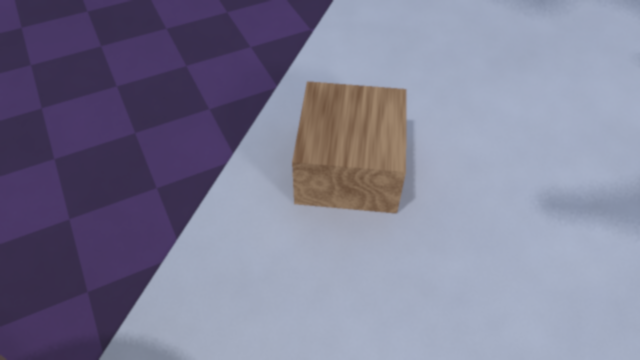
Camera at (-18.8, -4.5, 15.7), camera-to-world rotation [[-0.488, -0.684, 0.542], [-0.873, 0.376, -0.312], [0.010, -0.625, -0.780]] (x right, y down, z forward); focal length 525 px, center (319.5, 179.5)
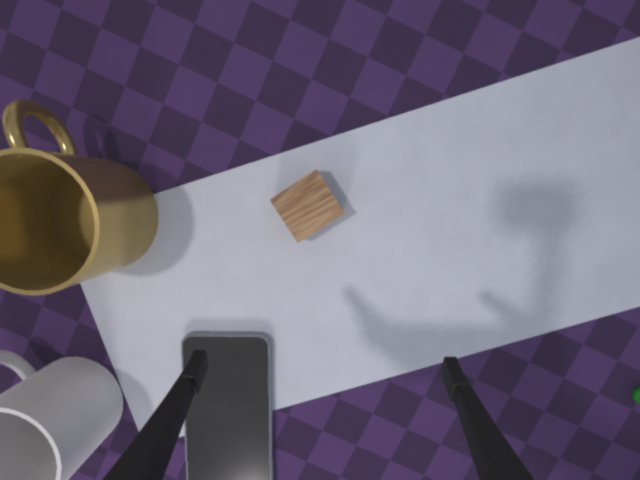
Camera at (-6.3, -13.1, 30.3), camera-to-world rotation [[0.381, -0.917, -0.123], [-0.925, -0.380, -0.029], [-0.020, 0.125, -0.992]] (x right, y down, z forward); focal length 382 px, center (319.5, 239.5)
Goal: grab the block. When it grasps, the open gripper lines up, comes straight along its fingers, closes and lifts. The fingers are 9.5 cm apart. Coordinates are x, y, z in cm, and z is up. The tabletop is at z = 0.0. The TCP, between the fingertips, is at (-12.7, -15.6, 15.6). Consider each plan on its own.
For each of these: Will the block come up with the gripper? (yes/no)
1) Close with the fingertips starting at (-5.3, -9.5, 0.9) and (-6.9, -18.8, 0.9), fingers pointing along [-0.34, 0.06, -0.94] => no
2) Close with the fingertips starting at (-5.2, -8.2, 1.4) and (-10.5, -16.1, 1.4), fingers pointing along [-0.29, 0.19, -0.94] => yes
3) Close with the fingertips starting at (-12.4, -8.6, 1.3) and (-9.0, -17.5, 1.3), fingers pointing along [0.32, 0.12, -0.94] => no
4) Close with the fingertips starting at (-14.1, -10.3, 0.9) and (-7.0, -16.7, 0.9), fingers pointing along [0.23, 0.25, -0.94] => no
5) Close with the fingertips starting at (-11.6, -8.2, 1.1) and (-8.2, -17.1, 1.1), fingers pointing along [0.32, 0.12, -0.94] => no
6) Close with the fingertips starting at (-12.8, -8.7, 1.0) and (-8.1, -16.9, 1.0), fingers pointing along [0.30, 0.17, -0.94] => no
